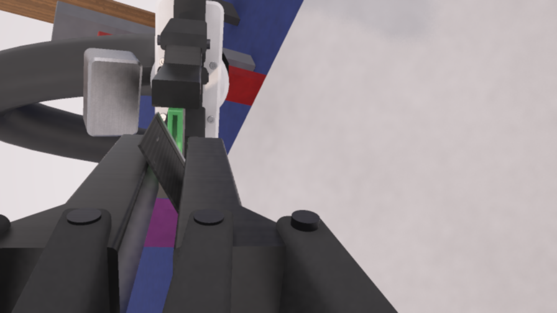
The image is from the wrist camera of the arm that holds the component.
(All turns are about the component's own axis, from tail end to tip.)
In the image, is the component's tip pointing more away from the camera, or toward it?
away
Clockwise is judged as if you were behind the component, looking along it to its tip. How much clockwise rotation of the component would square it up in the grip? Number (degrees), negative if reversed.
+29
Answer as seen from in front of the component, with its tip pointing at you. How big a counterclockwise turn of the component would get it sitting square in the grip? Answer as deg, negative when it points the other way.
+29
